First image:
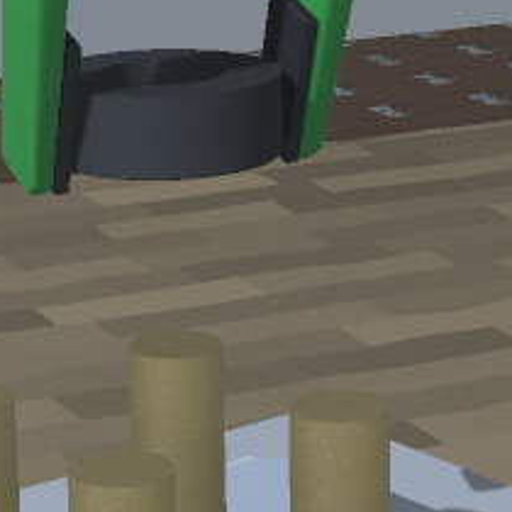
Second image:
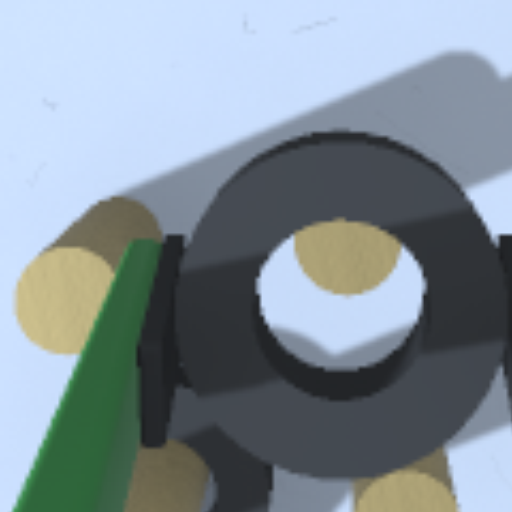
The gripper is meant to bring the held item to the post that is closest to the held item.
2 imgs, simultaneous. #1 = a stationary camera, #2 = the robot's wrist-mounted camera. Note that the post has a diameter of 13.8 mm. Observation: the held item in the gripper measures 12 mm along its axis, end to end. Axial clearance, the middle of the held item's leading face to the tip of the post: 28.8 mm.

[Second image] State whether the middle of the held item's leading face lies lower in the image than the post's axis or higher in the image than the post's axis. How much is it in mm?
0.4 mm higher

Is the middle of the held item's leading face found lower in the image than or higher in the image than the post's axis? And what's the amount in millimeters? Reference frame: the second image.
0.4 mm higher
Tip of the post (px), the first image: (175, 344)
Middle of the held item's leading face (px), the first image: (164, 152)
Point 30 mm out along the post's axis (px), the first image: (170, 144)
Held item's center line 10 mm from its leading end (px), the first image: (162, 83)
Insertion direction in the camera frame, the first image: [0.02, 0.95, 0.32]
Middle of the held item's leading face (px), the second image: (341, 286)
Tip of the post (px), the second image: (347, 241)
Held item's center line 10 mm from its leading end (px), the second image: (341, 306)
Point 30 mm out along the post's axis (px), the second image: (349, 291)
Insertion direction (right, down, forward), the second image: [0.00, 0.04, 1.00]
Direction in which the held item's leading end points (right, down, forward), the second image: [0.00, 0.04, 1.00]
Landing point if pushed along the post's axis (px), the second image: (341, 238)
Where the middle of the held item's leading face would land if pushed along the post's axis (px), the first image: (169, 344)
